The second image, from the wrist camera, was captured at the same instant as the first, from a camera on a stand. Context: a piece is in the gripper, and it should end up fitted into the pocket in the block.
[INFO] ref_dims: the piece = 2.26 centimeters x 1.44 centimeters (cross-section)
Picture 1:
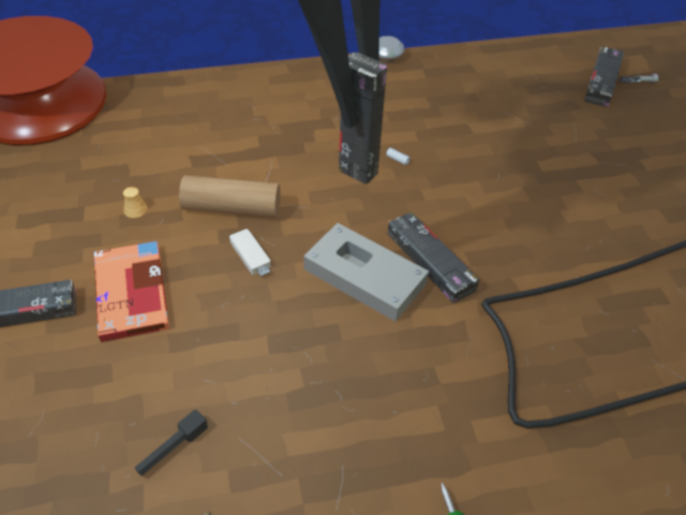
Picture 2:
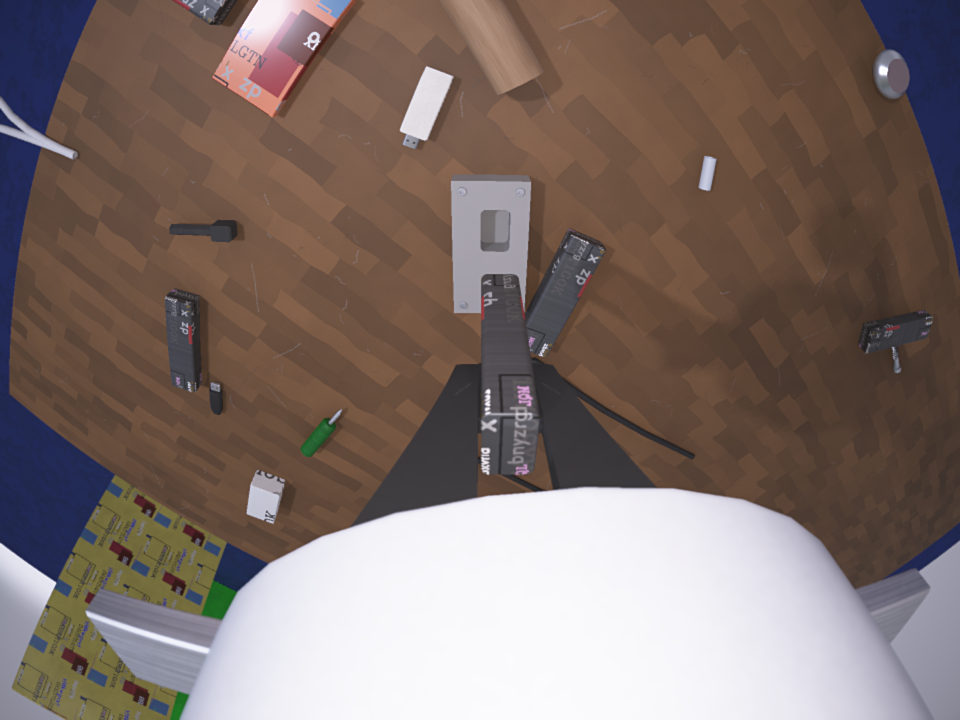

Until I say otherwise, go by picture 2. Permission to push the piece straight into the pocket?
Yes. It's lined up and straight, so push it straight in.
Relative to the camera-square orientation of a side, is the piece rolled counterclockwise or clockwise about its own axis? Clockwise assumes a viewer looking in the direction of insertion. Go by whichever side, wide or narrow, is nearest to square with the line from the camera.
clockwise
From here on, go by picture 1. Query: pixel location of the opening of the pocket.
(354, 254)
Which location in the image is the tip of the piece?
(358, 171)
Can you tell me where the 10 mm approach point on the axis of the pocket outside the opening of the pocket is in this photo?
(355, 244)
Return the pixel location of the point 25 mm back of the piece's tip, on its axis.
(360, 140)
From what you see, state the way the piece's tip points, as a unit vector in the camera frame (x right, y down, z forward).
[-0.03, 0.67, 0.75]
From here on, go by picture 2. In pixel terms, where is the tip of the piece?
(499, 299)
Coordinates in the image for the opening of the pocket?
(495, 231)
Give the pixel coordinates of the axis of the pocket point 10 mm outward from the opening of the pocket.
(495, 237)
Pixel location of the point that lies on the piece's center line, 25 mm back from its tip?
(502, 334)
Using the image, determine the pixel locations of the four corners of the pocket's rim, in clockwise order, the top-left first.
(480, 209), (510, 210), (509, 251), (480, 251)
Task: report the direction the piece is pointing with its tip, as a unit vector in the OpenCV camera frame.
[0.00, -0.58, 0.81]
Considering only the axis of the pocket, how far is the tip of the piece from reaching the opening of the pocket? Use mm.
78.5 mm
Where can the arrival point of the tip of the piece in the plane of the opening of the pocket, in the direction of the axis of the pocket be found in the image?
(494, 230)
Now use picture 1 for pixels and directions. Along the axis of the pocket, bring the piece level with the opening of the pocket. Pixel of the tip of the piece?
(353, 254)
